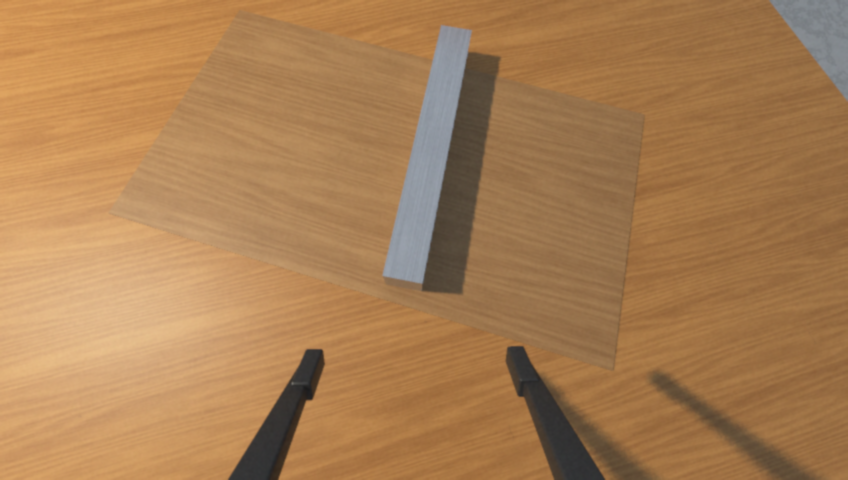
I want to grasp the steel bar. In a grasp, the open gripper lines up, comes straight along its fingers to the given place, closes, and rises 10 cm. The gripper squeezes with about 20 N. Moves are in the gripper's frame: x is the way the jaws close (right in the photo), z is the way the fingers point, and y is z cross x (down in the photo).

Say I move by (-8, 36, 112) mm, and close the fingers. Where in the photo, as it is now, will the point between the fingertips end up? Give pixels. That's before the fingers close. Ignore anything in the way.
(404, 291)

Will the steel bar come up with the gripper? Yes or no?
No
